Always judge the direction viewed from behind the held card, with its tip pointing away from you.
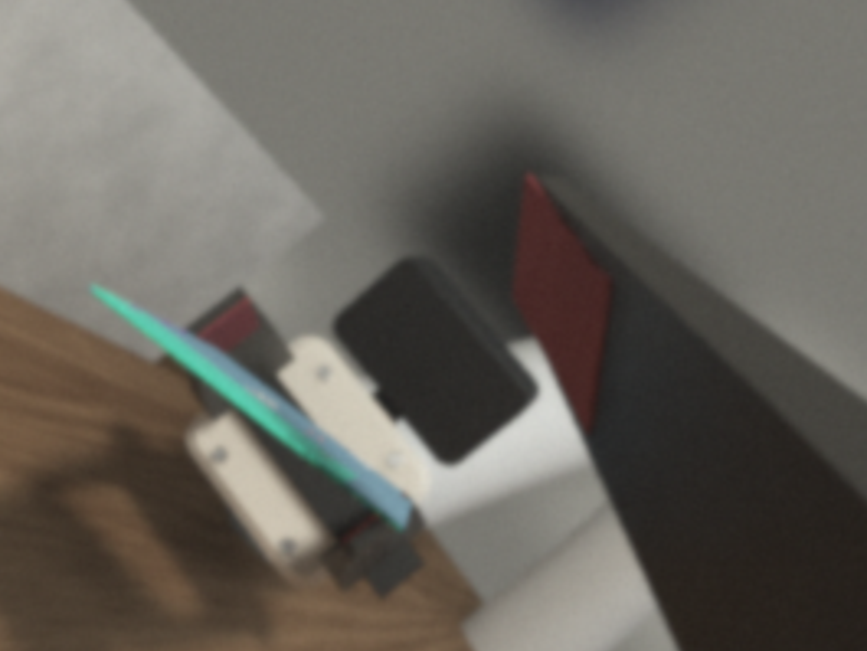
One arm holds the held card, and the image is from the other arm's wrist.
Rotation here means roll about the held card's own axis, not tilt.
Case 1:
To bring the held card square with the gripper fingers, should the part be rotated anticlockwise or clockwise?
anticlockwise
